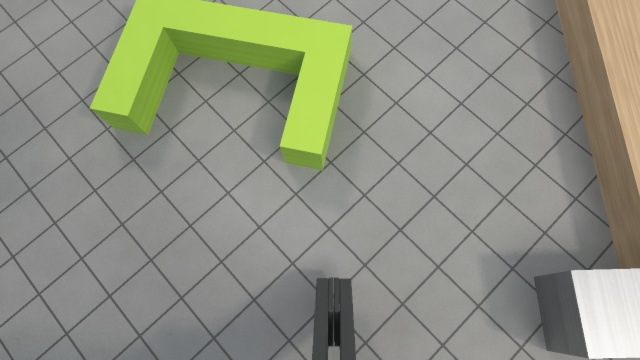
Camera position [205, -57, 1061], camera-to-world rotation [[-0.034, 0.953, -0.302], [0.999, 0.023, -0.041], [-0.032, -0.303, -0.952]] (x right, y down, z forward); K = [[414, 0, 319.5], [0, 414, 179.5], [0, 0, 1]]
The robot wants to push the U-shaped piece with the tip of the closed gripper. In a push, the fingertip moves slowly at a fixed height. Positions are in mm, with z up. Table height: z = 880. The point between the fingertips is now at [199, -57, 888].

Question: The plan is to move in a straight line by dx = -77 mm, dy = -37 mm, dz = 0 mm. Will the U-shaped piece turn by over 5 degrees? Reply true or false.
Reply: false

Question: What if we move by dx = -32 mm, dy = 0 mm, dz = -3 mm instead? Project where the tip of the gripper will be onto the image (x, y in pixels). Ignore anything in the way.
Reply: [335, 218]
